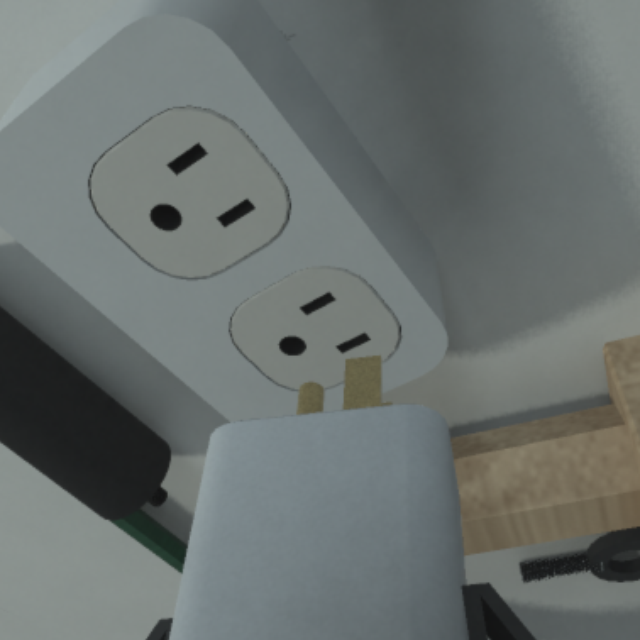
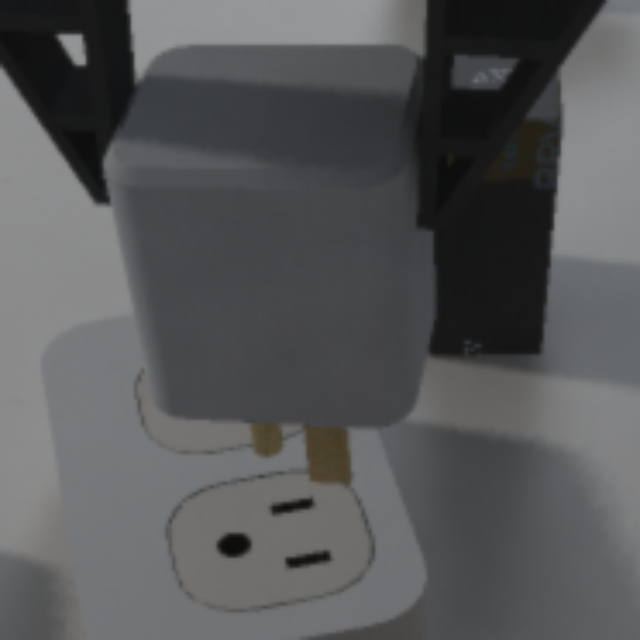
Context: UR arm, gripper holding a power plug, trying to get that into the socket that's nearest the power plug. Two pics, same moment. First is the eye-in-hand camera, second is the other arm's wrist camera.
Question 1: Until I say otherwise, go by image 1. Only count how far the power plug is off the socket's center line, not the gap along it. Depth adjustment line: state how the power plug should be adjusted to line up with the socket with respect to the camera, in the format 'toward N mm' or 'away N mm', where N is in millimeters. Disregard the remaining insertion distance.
away 3.6 mm
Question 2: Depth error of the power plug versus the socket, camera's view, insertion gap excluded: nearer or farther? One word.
nearer
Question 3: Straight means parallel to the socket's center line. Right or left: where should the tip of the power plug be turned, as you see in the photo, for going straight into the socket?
left
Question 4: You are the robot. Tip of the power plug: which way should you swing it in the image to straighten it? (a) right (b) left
b
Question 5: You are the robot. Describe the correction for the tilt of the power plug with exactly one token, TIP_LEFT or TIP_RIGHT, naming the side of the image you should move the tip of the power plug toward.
TIP_LEFT
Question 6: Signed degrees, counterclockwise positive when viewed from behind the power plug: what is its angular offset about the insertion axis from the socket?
-22.5
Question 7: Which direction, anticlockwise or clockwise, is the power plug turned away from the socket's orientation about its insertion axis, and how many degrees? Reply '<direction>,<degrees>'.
clockwise,22.5
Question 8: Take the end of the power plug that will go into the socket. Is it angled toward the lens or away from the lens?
Toward the lens
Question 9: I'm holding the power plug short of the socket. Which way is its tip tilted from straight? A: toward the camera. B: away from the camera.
A
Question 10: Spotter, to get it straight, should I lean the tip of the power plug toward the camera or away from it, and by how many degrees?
Away from the camera, 1.9°
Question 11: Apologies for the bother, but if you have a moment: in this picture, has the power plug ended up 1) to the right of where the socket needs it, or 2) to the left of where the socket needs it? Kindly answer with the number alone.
1
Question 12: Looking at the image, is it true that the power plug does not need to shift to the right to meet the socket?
Yes
